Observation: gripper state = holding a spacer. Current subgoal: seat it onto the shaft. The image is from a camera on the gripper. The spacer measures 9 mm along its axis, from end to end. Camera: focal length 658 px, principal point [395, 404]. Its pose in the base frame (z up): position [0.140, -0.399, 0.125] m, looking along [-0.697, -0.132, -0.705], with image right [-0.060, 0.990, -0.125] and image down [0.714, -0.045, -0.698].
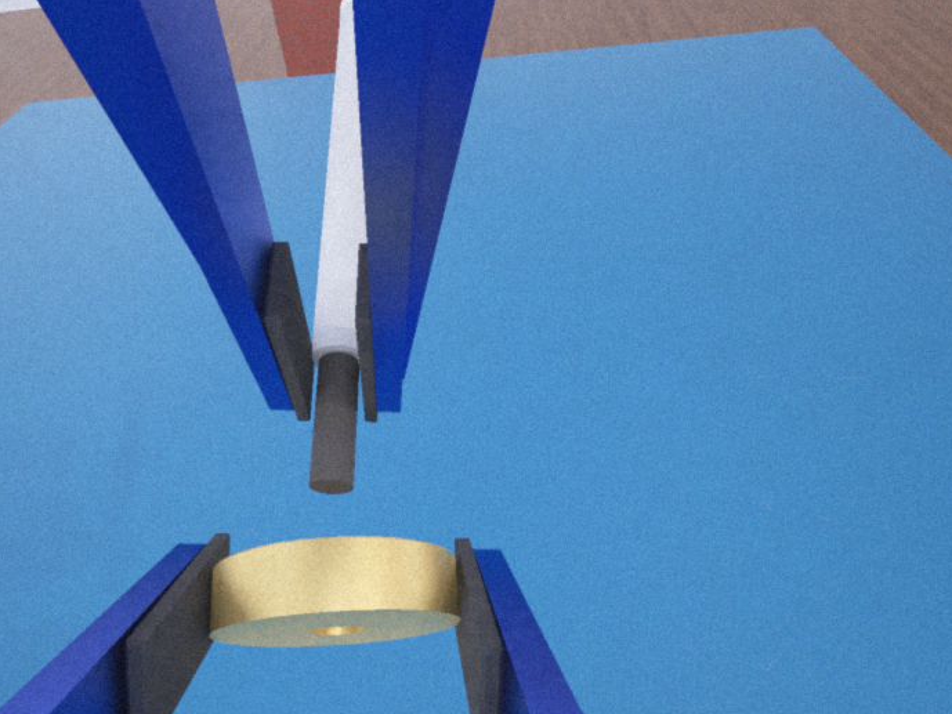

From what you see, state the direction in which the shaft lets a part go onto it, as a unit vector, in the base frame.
[-0.95, 0.00, 0.31]
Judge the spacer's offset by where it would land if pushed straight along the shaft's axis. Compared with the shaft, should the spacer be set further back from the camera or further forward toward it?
Further back
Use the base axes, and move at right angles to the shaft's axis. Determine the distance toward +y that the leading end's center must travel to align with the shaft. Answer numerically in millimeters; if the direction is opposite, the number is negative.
-2.9
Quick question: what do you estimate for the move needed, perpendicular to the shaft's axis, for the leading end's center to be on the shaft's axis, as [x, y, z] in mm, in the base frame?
[-1.7, -2.9, -5.0]
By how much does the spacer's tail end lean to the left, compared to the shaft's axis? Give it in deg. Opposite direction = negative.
-5.0
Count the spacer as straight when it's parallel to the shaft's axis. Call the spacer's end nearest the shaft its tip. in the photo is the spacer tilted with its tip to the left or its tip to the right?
left
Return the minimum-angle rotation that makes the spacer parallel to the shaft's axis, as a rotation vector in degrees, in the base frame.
[-2, -1, -5]
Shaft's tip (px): [331, 487]
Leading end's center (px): [336, 567]
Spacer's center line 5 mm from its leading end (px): [337, 601]
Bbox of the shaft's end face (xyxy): [308, 479, 353, 494]
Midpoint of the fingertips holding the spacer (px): [342, 574]
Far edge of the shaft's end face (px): [330, 494]
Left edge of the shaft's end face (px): [308, 486]
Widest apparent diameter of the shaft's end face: 45 px
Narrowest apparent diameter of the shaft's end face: 15 px
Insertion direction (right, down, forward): [0.02, -0.90, 0.44]
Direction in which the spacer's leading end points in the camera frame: [-0.07, -0.90, 0.44]
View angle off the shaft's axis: 71.1°
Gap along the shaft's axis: 14.8 mm
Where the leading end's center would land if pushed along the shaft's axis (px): [341, 476]
